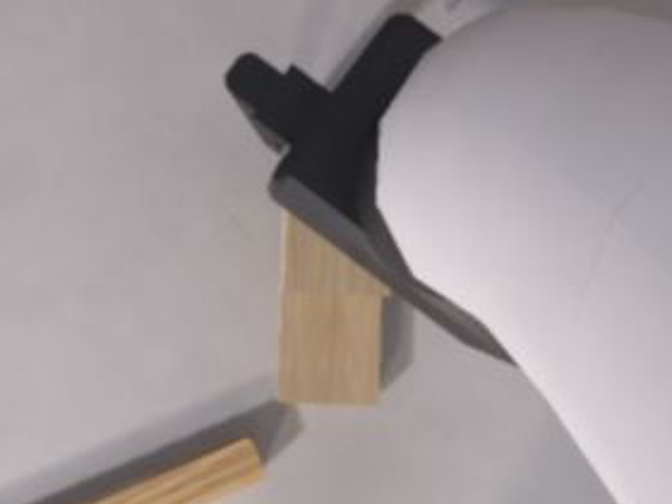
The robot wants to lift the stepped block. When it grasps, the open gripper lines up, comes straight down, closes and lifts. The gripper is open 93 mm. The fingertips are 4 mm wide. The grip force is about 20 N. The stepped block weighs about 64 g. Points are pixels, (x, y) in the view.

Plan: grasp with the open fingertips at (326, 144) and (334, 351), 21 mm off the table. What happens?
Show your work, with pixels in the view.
Way in: clear.
The fingers overlap it by 19 mm from their tips.
Width at the pads: 39 mm
Once gripped, the pads press on it head-on.
Weight: about 64 g
Center of mass: (331, 280), 14 mm horizontally from the middle of where it's gripped
The pads can hold that.
Answer: It's held firmly, and lifts cleanly.
